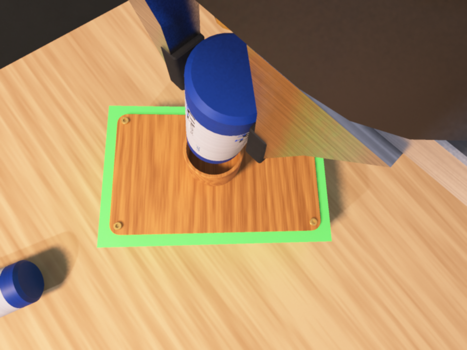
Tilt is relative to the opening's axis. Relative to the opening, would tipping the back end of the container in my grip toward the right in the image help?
No
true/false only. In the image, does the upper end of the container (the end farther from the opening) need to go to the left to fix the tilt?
true
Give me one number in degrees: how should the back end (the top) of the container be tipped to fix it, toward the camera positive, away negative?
-5°
